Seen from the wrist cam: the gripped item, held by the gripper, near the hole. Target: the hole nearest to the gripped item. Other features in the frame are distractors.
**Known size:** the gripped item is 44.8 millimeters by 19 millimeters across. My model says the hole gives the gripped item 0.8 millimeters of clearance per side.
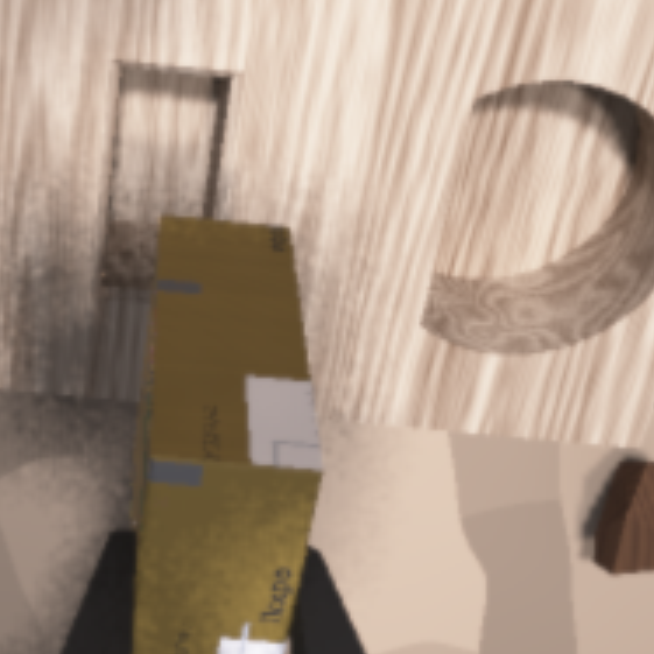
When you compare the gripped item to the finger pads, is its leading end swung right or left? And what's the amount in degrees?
0°
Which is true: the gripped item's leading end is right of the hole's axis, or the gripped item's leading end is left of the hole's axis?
right
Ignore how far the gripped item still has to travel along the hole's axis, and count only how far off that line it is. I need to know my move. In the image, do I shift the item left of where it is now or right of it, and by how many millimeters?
Left of it, 7 mm
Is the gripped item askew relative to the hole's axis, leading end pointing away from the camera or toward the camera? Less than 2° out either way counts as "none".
none
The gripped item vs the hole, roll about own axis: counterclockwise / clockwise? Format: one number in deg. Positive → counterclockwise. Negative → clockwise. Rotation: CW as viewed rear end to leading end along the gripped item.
0
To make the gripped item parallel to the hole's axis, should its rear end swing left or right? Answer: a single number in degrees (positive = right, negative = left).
0
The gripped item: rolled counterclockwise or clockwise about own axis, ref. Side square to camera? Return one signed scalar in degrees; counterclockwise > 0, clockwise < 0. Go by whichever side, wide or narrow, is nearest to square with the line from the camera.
-8
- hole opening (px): [163, 191]
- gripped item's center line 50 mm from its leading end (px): [211, 571]
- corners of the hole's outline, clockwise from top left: [120, 70], [232, 81], [202, 300], [100, 290]
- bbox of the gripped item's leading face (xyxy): [136, 216, 286, 462]
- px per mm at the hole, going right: 5.2
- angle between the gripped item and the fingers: 1°
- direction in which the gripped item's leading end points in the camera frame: [0.04, -0.54, 0.84]
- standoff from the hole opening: 55 mm
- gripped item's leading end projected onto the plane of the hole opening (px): [202, 193]
